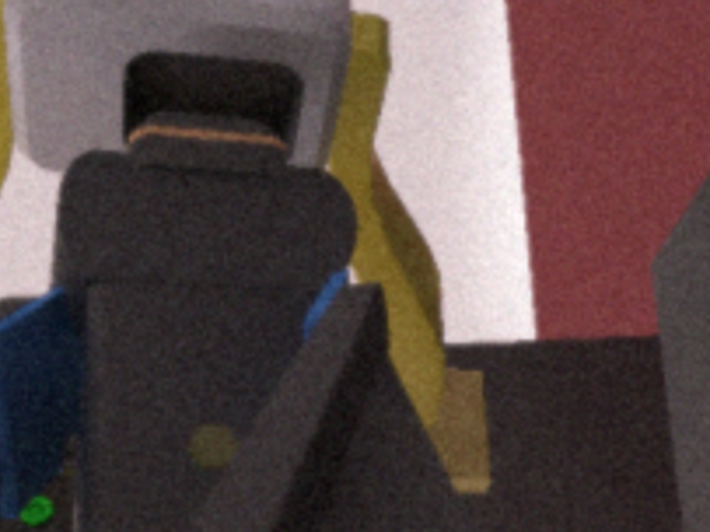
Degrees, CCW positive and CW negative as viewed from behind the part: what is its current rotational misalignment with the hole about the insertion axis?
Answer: -4°
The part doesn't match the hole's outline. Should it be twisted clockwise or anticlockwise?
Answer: anticlockwise
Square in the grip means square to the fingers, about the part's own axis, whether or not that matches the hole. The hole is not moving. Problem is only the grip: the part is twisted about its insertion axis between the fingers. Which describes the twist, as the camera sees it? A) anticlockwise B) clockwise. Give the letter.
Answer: B
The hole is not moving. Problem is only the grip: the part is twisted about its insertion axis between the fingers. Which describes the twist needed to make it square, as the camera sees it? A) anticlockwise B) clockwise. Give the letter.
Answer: A
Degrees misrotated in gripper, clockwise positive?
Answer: +19°
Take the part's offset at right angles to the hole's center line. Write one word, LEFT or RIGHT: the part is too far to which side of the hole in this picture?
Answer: LEFT
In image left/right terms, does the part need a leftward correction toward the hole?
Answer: No
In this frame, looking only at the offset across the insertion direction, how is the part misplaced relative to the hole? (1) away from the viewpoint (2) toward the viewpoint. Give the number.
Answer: 1
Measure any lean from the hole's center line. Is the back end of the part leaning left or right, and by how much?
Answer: Right, 4°
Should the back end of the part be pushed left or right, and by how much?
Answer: Left, 4°
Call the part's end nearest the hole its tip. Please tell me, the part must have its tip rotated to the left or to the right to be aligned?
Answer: To the right.
